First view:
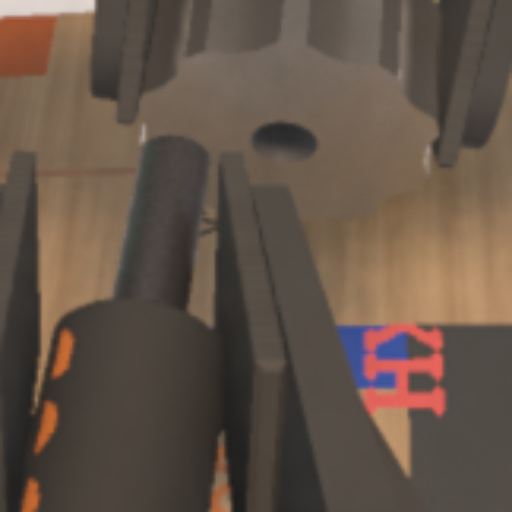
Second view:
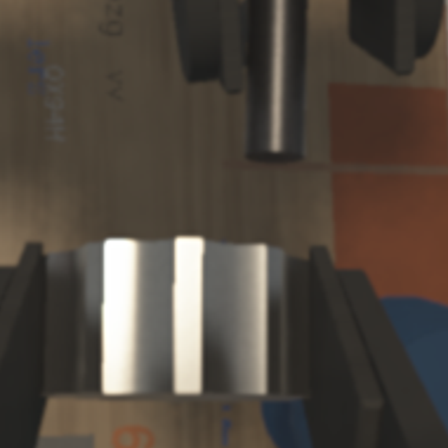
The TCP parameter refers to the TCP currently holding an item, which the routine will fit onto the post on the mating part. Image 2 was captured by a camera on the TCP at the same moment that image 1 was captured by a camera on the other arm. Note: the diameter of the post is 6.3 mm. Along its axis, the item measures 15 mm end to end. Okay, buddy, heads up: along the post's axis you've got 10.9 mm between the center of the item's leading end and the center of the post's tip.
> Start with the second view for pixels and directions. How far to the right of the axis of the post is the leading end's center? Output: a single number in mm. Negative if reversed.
-10.2
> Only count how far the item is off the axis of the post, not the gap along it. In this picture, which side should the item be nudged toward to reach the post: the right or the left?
It should be nudged toward the right.
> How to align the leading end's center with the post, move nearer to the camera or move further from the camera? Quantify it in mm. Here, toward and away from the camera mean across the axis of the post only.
Nearer, 7.7 mm
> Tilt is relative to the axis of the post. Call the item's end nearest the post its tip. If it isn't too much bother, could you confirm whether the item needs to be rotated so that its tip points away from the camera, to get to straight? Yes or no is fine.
No
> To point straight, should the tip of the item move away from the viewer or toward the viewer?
toward
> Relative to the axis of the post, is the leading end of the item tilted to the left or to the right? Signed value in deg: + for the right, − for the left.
-1
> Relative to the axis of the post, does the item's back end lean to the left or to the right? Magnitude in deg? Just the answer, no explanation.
Right, 1 degree
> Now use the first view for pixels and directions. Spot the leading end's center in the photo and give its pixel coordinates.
(284,142)
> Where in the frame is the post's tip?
(175,158)
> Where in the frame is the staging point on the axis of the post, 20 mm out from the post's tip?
(203,3)
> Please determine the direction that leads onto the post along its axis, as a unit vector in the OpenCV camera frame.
[-0.14, 0.80, -0.59]
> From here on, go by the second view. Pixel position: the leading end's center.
(176,265)
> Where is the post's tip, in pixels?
(274,157)
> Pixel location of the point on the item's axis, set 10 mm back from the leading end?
(175,354)
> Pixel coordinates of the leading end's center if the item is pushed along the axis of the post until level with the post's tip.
(179,169)
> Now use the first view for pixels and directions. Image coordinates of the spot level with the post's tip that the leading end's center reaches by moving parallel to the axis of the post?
(273,229)
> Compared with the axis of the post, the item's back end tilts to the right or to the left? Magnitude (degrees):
Left, 1 degree
